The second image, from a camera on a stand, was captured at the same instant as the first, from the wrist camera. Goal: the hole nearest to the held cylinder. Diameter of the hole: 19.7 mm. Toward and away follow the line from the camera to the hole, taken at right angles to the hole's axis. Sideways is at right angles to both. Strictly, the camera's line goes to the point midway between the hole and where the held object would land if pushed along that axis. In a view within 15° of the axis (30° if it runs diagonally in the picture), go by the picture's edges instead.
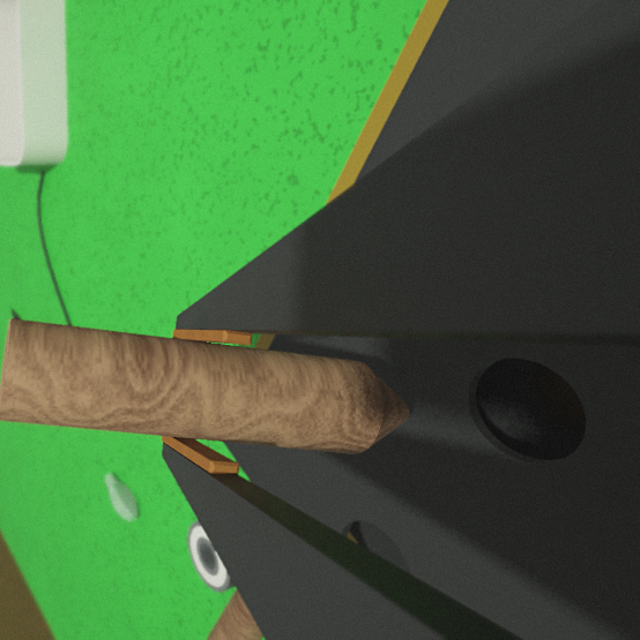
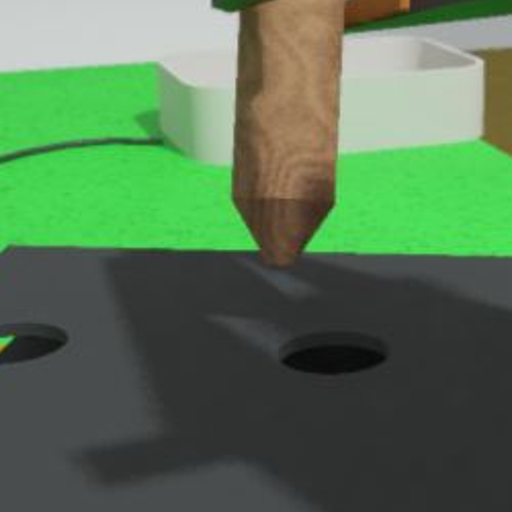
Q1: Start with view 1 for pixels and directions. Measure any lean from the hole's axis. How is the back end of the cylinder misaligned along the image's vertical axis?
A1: Tilted up
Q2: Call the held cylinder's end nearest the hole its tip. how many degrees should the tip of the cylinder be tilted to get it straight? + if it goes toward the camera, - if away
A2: -7.9°
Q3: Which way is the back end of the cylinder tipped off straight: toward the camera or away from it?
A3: The back end is tipped away from the camera.
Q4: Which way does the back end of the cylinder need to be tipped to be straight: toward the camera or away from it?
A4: The back end needs to be tipped toward the camera.
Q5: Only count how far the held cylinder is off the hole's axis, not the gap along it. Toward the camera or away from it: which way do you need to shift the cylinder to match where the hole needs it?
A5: Toward
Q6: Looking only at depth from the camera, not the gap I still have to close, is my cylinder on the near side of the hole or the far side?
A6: It's on the far side.
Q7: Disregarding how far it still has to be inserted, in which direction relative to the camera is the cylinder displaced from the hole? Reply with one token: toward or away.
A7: away
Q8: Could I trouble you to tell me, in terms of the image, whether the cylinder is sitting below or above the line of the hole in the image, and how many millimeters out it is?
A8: Above, 6.4 mm
